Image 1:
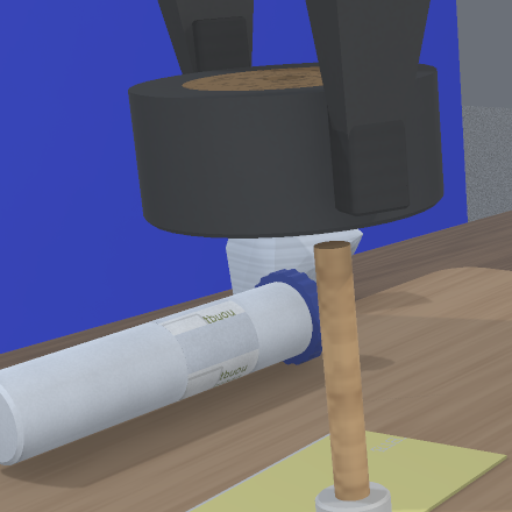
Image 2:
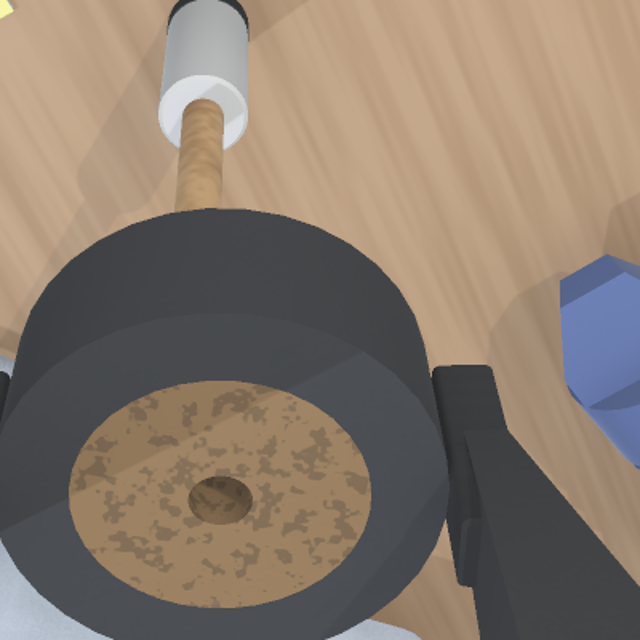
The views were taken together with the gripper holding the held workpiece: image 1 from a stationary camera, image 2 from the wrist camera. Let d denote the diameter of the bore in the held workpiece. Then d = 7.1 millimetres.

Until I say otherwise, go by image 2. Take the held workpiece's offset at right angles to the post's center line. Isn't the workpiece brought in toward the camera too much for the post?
No
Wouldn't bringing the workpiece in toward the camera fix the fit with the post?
Yes
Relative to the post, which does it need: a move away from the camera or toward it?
toward
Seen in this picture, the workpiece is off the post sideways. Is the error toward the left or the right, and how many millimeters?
Toward the right, 4.0 mm
